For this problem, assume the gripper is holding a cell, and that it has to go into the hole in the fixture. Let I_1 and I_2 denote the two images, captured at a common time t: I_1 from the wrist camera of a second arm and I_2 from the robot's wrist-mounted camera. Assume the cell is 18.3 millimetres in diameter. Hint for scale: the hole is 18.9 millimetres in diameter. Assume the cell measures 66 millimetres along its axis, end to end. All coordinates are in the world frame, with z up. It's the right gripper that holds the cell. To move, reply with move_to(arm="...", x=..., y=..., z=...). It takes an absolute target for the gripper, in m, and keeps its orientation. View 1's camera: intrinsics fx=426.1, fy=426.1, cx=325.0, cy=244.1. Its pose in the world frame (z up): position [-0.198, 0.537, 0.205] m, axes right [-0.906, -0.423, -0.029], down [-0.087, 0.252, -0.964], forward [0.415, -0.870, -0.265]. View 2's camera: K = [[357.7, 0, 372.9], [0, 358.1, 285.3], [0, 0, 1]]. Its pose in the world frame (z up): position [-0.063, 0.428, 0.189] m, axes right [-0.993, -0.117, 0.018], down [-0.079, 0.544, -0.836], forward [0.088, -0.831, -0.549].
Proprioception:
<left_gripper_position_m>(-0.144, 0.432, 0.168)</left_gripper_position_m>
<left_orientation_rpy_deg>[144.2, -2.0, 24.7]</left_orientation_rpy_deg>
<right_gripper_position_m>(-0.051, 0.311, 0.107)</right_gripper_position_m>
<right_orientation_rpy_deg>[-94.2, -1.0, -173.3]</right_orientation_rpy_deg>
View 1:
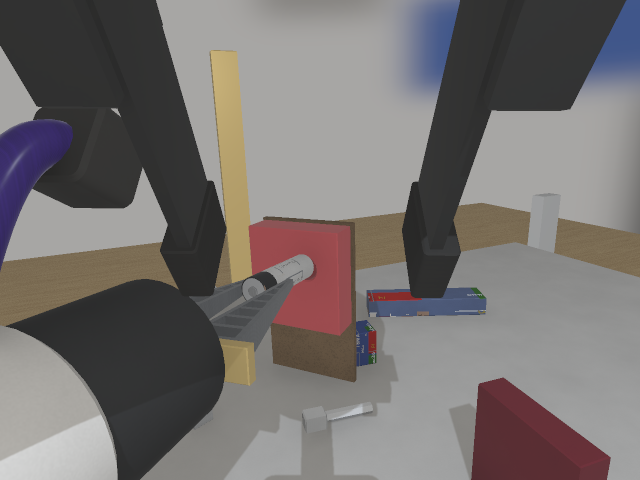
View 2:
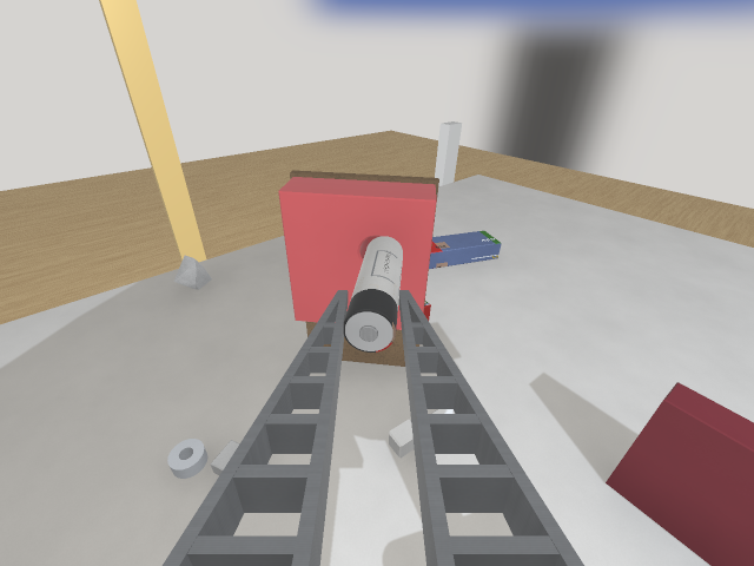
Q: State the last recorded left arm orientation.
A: [144.2, -2.0, 24.7]

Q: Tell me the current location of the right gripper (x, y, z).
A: (-0.051, 0.311, 0.107)

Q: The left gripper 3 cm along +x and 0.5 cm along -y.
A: move_to(arm="left", x=-0.114, y=0.427, z=0.168)
